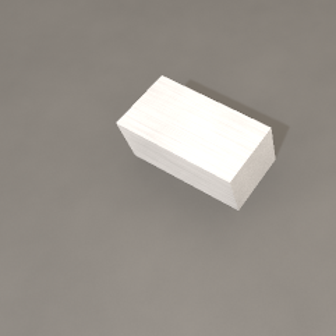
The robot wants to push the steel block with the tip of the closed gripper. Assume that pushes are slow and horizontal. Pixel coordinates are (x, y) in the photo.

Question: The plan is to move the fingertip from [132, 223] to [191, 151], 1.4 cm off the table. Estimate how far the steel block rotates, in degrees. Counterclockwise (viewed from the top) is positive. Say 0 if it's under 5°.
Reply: 0
